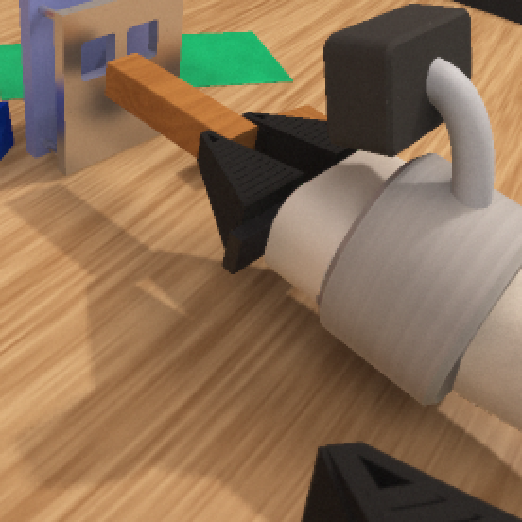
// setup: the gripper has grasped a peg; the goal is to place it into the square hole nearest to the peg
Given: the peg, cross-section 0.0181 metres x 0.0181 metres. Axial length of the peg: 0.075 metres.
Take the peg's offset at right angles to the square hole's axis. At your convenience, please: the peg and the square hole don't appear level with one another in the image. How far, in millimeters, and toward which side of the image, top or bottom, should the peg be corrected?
Toward the top, 2.0 mm
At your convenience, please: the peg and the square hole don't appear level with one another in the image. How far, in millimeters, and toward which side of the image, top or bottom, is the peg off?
Toward the bottom, 2.0 mm
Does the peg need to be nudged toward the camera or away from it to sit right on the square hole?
Toward it
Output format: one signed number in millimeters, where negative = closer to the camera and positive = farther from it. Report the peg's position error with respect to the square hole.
3.2
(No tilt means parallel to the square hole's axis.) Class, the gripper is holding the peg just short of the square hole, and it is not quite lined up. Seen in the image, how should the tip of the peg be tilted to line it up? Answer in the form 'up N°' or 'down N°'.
down 2.9°
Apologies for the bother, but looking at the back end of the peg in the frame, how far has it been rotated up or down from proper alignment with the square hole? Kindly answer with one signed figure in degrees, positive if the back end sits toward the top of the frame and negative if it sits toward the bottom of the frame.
-2.9°
